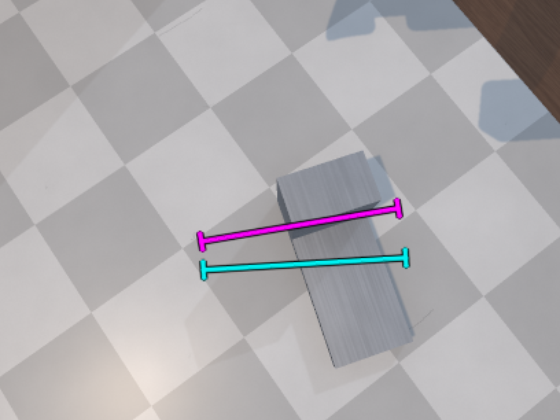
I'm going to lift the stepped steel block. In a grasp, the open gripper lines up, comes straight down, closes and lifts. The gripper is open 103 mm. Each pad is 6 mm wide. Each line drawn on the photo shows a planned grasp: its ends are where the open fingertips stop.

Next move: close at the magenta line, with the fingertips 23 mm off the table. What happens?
It's held firmly, and lifts cleanly.
